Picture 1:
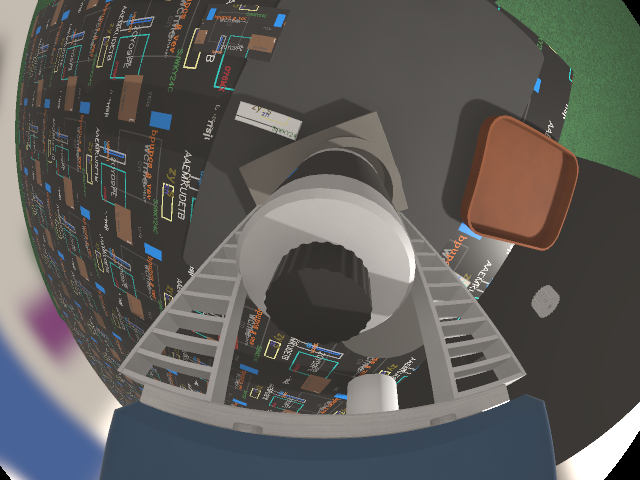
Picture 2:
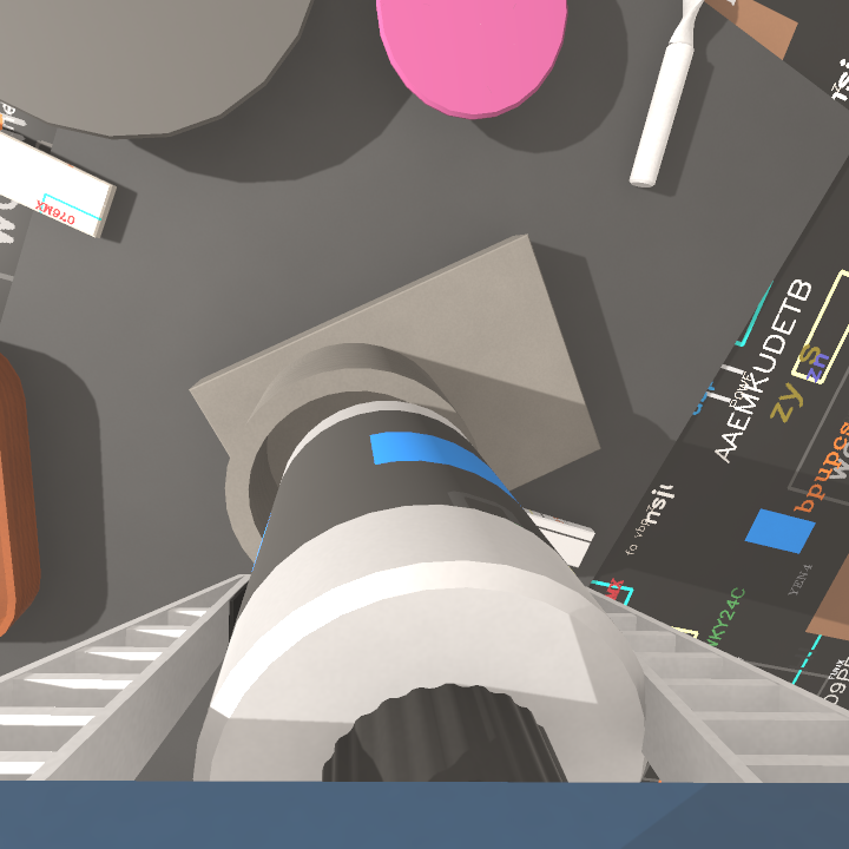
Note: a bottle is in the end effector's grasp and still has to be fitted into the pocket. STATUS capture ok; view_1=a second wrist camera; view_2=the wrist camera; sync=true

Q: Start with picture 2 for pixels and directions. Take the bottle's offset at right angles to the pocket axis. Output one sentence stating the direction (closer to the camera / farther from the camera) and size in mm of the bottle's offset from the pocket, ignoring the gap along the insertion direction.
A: The bottle is 1 mm farther from the camera.

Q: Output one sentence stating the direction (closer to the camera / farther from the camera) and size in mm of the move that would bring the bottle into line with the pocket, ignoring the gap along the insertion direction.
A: Move it 1 mm closer to the camera.

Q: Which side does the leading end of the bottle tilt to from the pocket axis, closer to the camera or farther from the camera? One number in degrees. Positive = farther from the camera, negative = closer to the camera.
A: 3

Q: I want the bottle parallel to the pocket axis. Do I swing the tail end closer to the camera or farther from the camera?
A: Farther
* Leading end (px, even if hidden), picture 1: [336, 192]
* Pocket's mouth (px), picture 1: [347, 193]
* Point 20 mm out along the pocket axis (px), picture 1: [347, 202]
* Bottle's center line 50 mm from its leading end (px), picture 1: [330, 228]
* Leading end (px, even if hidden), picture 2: [384, 498]
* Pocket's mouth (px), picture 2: [358, 494]
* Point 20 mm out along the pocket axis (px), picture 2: [360, 529]
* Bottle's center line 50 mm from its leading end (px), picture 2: [405, 605]
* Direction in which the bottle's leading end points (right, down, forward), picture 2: [-0.14, -0.25, 0.96]
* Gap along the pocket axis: 2 mm
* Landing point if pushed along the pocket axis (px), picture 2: [384, 495]
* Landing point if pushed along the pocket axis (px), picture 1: [336, 191]
